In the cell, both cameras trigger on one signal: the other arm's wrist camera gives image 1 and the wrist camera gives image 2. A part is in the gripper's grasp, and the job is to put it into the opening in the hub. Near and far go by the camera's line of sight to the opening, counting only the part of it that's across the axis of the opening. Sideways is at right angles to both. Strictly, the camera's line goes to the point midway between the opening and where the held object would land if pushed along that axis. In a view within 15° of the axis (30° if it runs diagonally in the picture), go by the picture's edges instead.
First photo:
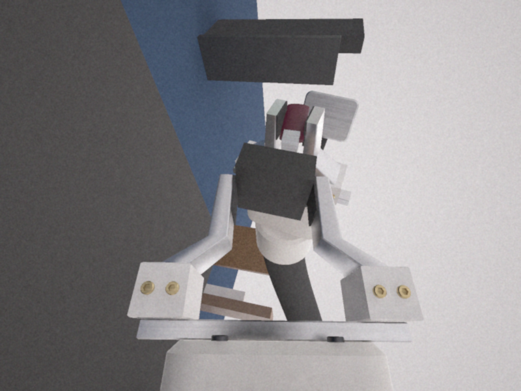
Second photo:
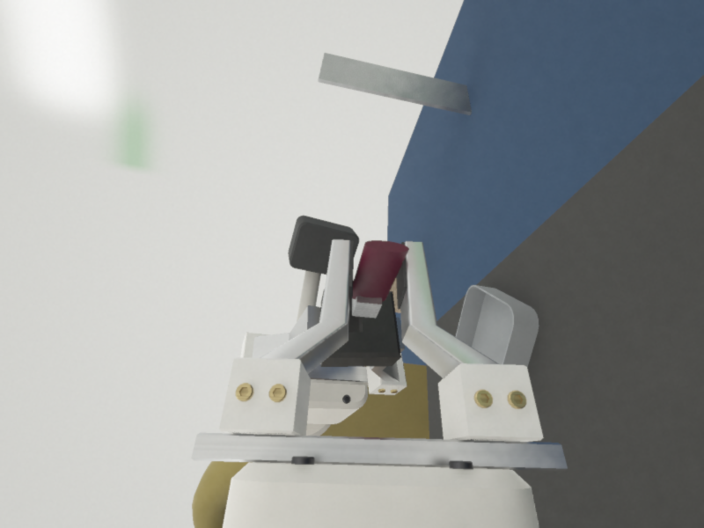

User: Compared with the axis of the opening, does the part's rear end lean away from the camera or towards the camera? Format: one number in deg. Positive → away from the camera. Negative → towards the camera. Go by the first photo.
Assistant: -6

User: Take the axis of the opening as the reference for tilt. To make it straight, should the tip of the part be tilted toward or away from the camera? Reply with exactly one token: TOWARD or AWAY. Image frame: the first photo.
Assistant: TOWARD

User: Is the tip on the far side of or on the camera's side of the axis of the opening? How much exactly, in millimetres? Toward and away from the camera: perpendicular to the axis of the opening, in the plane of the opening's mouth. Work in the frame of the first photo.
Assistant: Far side, 2.0 mm

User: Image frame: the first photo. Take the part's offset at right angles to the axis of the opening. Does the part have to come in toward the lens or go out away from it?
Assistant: in

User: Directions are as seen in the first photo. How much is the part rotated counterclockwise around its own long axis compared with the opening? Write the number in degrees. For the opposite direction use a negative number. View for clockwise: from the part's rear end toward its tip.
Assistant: -5

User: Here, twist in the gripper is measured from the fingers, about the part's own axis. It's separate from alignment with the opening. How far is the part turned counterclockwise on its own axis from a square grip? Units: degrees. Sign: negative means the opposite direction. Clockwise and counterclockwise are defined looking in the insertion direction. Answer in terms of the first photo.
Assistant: 1
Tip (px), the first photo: [288, 149]
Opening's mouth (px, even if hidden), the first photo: [287, 172]
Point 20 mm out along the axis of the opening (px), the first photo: [292, 146]
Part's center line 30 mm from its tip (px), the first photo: [296, 112]
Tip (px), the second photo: [363, 307]
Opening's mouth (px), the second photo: [350, 321]
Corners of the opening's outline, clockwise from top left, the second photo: [338, 309], [361, 310], [362, 332], [339, 332]
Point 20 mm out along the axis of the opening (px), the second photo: [359, 301]
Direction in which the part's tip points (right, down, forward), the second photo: [-0.18, 0.60, 0.78]
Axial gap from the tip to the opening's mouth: 18.9 mm
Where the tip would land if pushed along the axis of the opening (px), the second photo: [354, 325]
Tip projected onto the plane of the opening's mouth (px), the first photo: [283, 174]

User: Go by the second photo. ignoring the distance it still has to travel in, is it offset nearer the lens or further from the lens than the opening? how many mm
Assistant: nearer the lens, 0.9 mm

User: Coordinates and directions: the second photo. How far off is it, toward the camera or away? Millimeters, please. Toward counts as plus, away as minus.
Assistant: +0.9 mm
